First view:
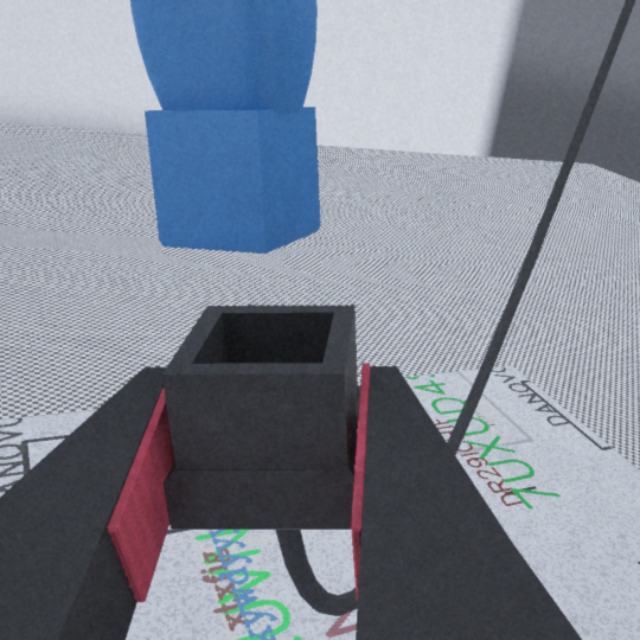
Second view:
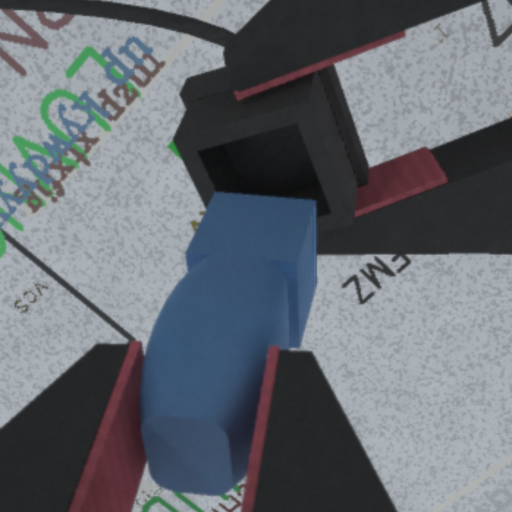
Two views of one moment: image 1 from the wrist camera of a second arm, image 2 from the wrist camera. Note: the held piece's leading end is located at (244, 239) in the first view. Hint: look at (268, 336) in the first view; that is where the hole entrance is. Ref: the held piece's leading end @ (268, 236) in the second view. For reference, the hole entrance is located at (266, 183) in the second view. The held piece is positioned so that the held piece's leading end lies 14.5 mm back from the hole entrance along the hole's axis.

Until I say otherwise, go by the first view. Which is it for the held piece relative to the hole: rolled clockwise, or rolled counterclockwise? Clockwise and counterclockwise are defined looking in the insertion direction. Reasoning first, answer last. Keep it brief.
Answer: Across its tip, its midline runs from (197, 236) to (293, 242)
Matched to the hole, that would run from (189, 239) to (298, 238)
So it's rolled about 19° clockwise
So: clockwise

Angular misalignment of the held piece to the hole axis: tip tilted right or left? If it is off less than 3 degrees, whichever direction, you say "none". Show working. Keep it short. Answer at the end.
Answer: Tip at (244, 239)
20 mm back along its center line: (231, 75)
If it were straight, that would be at (228, 76)
The difference has a component of 2.9 px right
At about 8.54 px/mm, that's 2.9 / 8.54 = 0.3 mm
Its back end leans asin(0.3 / 20) = 1° that way, so its tip points left
So: none

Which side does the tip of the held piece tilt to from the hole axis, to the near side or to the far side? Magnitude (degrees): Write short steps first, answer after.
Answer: If it were straight, the held piece would be seen about 74° from end-on
It's seen about 79° from end-on
Its back end leans 79 - 74 = 5° to the far side, so its tip points to the near side
So: 5 degrees to the near side

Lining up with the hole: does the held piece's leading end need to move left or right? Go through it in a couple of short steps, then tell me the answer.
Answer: Tip at (244, 239), hole at (268, 336)
Gap along the axis ≈ 14.5 mm
Pushed straight in, it lands at (253, 340)
Its miss has a component of 14.8 px left
Scale that way ≈ 7.35 px/mm
Offset = 14.8 / 7.35 = 2.0 mm
So: right

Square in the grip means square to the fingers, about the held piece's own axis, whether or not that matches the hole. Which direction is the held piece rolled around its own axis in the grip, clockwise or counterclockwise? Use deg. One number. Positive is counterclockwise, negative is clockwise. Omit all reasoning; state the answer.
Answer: 0
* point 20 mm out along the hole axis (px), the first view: (256, 194)
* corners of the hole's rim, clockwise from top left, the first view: (221, 312), (334, 312), (322, 363), (191, 363)
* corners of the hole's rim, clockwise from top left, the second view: (197, 151), (296, 123), (331, 213), (237, 237)
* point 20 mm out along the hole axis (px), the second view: (249, 249)
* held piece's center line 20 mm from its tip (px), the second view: (238, 320)
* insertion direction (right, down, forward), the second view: [0.03, -0.61, 0.79]
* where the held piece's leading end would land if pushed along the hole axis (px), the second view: (278, 189)

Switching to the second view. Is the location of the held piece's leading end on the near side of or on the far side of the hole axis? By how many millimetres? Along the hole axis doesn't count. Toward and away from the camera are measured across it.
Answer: 0.6 mm to the far side

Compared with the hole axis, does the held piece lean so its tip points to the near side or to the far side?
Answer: near side
